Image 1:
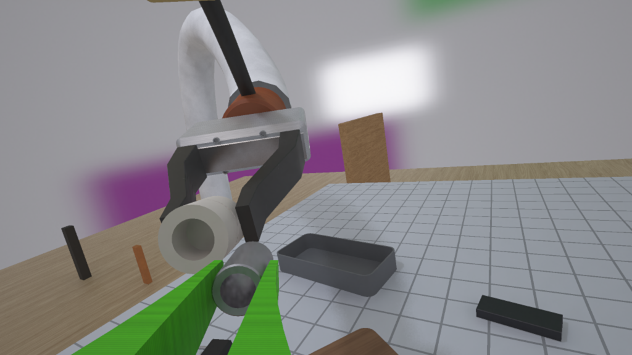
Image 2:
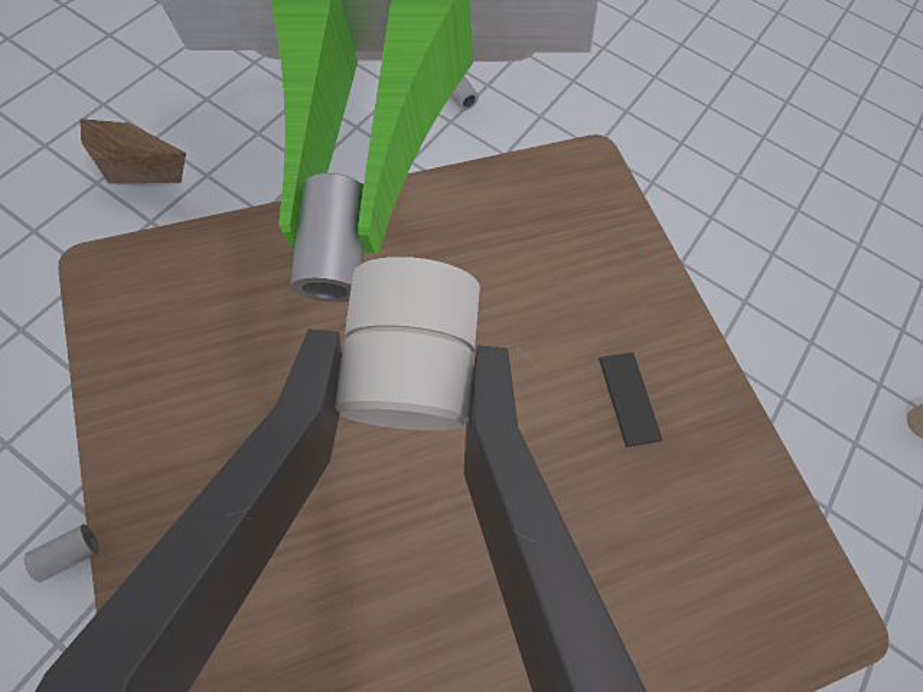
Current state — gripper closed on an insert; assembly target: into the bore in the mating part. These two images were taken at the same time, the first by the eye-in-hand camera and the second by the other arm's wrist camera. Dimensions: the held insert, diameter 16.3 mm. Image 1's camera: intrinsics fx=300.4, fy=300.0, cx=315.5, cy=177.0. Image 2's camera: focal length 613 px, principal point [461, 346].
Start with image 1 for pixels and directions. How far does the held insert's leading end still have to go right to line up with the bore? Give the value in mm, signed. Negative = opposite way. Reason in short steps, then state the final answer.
Leading end at [252, 262], bore at [193, 239]
Gap along the axis ≈ 0.5 mm
Pushed straight in, it lands at [252, 261]
Its miss has a component of 59.4 px right
Scale that way ≈ 2.55 px/mm
Offset = 59.4 / 2.55 = 23.3 mm
Answer: -23.3

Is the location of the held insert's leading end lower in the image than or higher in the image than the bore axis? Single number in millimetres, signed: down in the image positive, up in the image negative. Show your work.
Leading end at [252, 262], bore at [193, 239]
Gap along the axis ≈ 0.5 mm
Pushed straight in, it lands at [252, 261]
Its miss has a component of 21.9 px down in the image
Scale that way ≈ 2.51 px/mm
Offset = 21.9 / 2.51 = 8.7 mm
Answer: 8.7

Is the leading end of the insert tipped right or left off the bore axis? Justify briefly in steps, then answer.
Leading end at [252, 262]
20 mm back along its center line: [242, 282]
If it were straight, that would be at [239, 282]
The difference has a component of 2.8 px right
At about 3.08 px/mm, that's 2.8 / 3.08 = 0.9 mm
Its tail end leans asin(0.9 / 20) = 3° that way, so its leading end points left
Answer: Left

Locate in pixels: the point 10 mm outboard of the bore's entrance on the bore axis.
[181, 246]

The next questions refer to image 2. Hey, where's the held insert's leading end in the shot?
[325, 290]

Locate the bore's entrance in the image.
[416, 283]

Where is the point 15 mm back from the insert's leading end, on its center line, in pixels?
[331, 232]

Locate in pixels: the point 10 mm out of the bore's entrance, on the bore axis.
[421, 241]

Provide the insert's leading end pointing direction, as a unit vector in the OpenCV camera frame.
[-0.04, 0.96, -0.27]

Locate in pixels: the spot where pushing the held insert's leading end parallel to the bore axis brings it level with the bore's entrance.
[325, 292]
